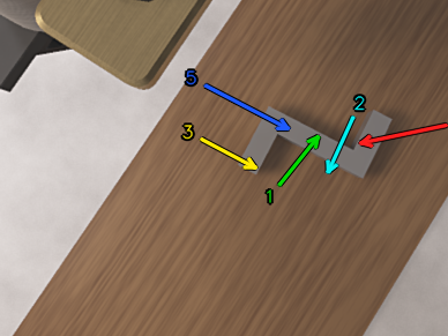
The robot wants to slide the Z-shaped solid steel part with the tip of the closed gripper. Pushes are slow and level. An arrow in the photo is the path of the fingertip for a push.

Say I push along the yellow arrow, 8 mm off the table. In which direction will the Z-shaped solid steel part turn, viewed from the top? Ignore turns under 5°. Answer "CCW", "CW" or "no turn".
CCW
